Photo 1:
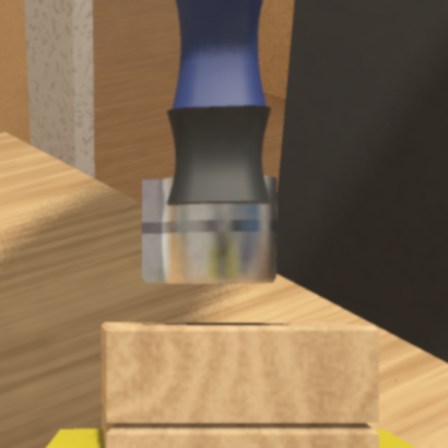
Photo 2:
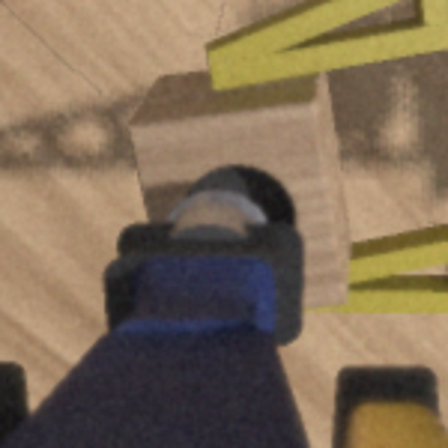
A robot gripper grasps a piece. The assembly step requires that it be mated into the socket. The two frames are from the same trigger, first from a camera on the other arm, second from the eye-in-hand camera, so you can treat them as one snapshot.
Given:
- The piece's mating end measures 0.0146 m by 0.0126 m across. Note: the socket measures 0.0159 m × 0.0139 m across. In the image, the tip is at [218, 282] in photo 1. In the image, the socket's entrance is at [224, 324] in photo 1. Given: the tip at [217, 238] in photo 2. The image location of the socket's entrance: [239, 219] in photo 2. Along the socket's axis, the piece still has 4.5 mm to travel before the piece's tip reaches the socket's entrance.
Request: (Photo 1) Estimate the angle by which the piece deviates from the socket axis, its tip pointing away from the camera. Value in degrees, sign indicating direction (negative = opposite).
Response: 2.4

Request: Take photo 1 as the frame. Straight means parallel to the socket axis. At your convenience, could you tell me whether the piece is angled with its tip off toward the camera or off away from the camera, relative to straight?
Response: Away

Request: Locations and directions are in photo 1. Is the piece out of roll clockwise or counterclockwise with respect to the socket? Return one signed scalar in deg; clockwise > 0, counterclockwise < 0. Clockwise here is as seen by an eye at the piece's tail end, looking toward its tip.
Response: 8.5

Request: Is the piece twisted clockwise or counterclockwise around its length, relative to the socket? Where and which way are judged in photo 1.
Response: Clockwise

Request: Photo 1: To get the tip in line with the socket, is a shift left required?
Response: No

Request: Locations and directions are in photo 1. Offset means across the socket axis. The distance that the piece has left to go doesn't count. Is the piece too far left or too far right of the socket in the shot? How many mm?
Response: Left, 0.7 mm

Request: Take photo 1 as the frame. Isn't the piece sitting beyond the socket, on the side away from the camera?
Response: Yes

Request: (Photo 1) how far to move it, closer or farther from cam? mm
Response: closer, 2.1 mm
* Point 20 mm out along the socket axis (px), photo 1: [224, 139]
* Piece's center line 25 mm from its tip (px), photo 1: [219, 54]
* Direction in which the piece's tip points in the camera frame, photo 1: [0.01, 1.00, 0.05]
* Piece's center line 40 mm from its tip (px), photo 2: [181, 408]
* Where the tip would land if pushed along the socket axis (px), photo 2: [222, 224]
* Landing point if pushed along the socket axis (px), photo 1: [218, 323]
